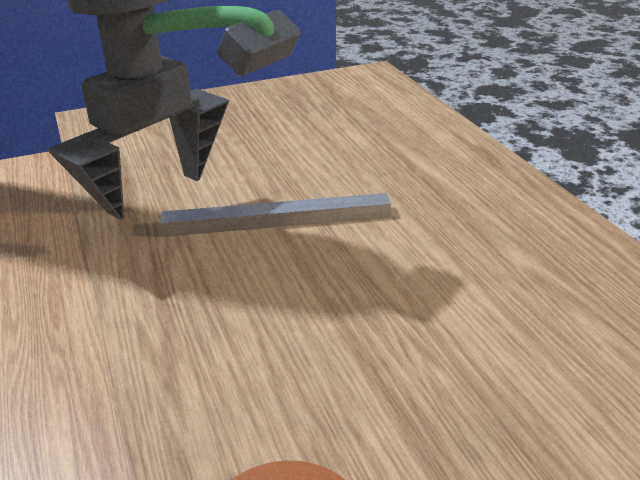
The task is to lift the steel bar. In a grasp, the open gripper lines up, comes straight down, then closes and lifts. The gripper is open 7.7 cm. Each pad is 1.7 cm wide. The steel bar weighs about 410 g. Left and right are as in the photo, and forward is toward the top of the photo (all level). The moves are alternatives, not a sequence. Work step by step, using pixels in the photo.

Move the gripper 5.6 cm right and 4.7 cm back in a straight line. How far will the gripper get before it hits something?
Path of the gripper's tip: (155, 196) to (215, 226)
Height above the table: 3.3 cm to 3.3 cm
Nothing is in the way.
Answer: All the way

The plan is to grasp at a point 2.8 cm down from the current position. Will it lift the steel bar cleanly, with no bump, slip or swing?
Open fingertips: (123, 243) and (194, 205)
Their height above the table: 0.5 cm
Way in: clear.
The fingers overlap it by 0.9 cm from their tips.
They meet a corner or a slope.
That's too steep for friction to hold.
Answer: No.
